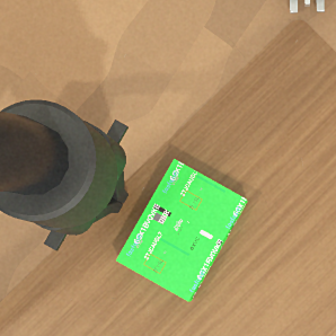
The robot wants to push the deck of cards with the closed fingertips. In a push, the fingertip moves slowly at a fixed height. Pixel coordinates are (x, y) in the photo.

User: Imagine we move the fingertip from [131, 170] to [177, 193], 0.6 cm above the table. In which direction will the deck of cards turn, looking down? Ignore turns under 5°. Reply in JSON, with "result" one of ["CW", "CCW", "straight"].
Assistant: {"result": "CW"}

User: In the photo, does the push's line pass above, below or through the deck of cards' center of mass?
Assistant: Above it

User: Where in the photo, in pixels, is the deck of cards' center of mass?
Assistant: [182, 230]

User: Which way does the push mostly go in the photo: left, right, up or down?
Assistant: right
